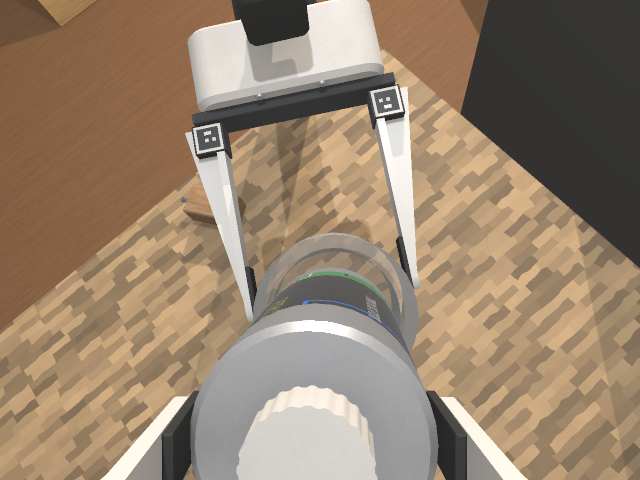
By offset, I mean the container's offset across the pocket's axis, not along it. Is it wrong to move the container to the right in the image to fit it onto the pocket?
No
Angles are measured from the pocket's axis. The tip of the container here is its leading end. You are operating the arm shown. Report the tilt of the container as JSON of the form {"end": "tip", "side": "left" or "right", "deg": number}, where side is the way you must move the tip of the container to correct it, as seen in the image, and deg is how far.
{"end": "tip", "side": "left", "deg": 3}
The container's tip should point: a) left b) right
a
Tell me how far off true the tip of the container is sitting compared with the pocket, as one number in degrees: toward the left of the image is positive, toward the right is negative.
-3°
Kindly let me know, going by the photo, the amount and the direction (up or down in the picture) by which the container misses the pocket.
Down, 3 mm
